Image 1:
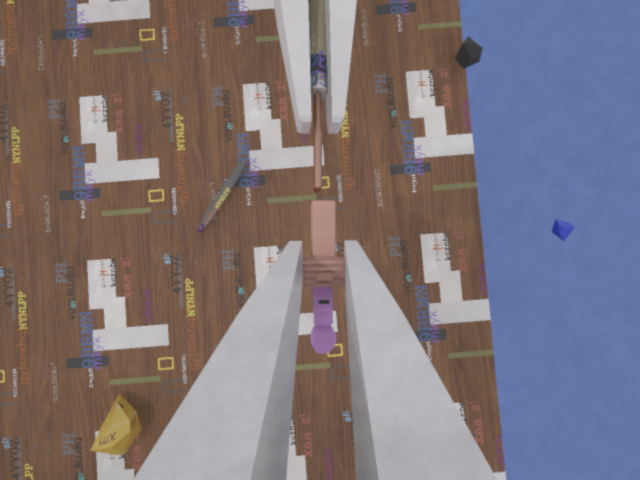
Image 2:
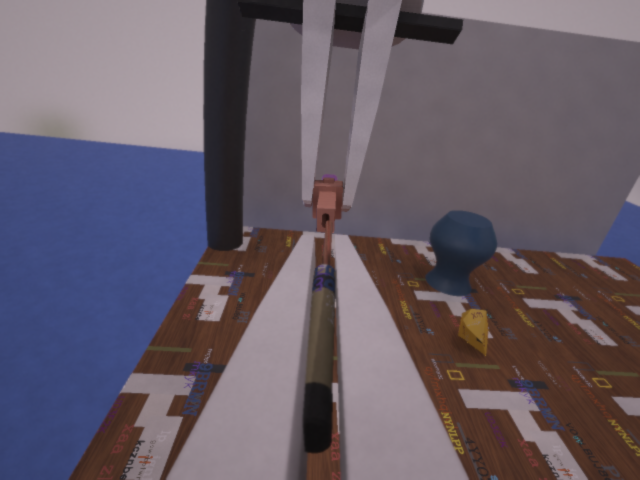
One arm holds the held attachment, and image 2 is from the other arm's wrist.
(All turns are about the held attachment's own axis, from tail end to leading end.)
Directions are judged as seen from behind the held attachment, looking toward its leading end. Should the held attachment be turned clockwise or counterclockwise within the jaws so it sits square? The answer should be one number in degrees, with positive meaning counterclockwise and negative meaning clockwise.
5
